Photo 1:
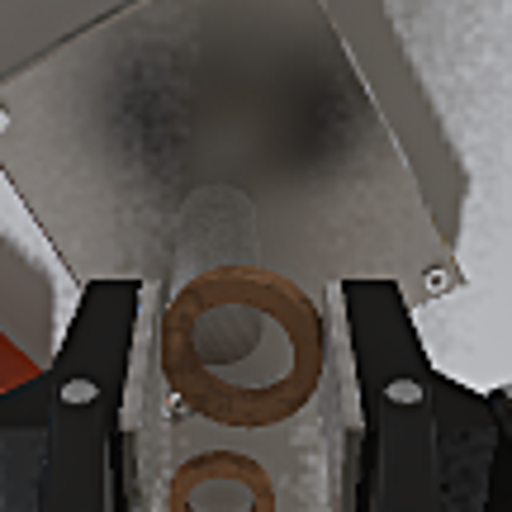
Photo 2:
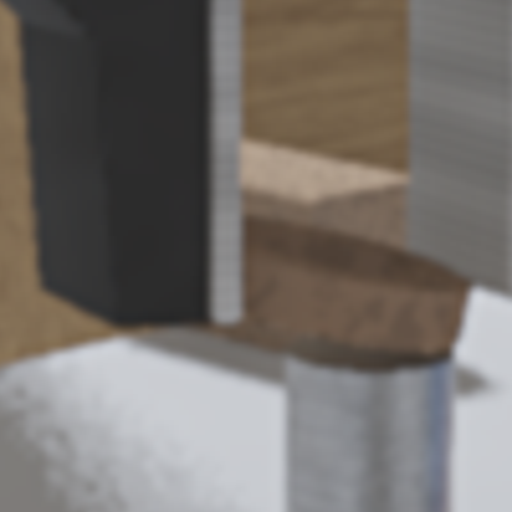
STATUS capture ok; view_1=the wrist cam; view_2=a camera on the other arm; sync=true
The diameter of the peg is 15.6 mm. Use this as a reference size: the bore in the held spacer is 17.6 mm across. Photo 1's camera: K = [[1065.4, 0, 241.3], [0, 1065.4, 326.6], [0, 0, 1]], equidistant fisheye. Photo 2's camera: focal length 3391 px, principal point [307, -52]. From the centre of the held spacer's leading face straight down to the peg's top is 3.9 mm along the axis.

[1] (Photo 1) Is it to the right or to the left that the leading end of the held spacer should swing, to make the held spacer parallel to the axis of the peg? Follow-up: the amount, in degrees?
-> 13° left
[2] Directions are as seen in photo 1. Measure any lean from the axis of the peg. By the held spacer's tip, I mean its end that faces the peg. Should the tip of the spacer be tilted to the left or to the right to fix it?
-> The tip should be tilted to the left.
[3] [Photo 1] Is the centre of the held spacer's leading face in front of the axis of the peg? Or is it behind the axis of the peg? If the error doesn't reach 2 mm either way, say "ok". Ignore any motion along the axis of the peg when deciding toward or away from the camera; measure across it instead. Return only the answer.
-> ok
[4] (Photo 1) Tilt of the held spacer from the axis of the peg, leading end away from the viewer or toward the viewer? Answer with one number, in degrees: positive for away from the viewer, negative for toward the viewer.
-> +1
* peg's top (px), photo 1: [216, 324]
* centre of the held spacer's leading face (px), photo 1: [245, 339]
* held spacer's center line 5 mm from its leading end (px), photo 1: [239, 354]
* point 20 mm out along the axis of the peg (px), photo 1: [215, 386]
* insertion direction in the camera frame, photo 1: [-0.02, -0.46, 0.89]
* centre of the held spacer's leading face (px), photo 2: [319, 310]
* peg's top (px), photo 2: [370, 351]
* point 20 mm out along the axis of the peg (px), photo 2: [373, 134]
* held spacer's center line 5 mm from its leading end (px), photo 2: [331, 257]
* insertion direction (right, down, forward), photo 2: [-0.01, 0.99, 0.14]
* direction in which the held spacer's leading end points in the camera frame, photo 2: [-0.22, 0.97, 0.07]
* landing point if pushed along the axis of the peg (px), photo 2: [318, 353]
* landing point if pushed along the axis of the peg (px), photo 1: [245, 328]
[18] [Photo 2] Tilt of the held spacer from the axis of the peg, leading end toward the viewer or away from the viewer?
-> toward
